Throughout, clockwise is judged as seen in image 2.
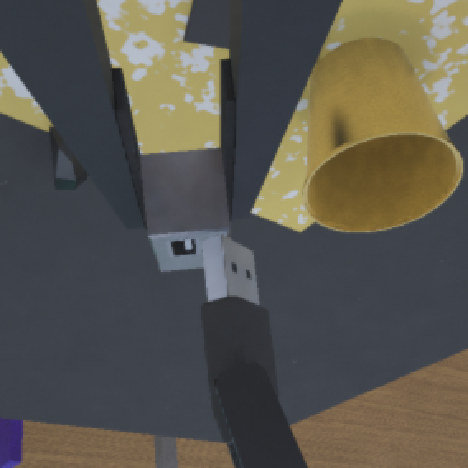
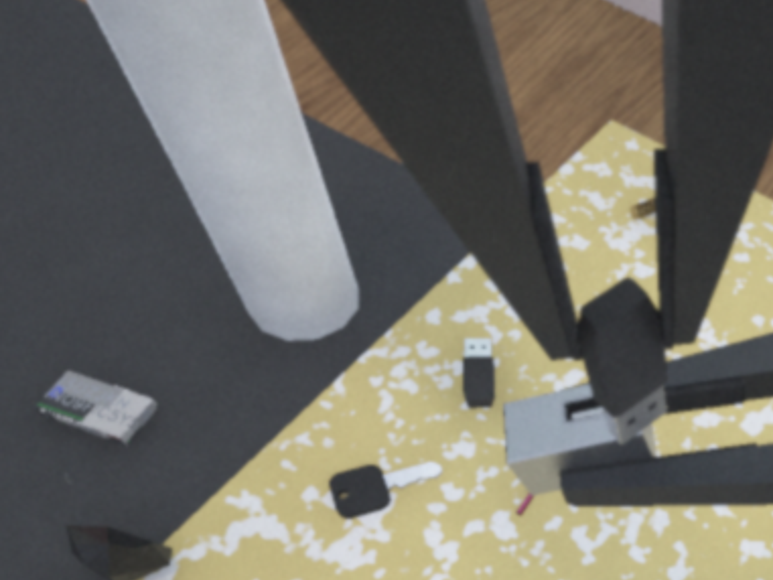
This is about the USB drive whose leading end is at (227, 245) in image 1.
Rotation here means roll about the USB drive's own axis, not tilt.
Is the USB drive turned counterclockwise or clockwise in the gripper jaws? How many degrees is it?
counterclockwise, 31 degrees
